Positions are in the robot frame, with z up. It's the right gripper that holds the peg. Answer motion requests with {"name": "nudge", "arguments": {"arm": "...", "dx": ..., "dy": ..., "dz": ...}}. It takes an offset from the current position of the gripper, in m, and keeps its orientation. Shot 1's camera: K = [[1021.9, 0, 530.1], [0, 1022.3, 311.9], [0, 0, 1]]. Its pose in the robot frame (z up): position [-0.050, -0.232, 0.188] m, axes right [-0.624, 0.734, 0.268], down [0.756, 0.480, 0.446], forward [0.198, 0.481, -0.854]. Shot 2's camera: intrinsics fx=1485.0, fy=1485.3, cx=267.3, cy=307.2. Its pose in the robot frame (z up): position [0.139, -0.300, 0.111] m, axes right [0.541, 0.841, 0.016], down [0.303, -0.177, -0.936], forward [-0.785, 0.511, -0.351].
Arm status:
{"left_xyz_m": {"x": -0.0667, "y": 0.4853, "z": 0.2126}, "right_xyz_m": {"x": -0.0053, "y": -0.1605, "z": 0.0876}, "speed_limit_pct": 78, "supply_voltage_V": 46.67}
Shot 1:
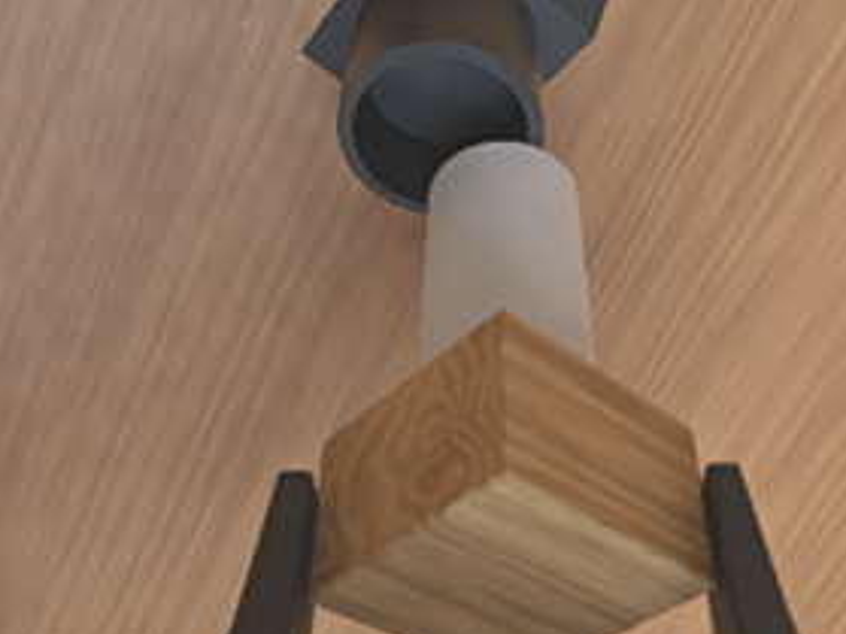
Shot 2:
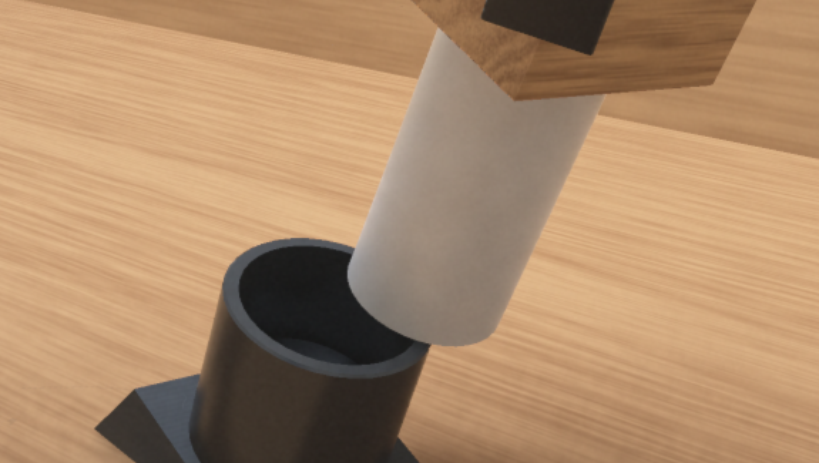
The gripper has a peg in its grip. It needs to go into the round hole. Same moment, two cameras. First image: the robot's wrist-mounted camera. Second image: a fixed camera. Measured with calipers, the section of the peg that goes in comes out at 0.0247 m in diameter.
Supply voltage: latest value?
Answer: 46.67 V
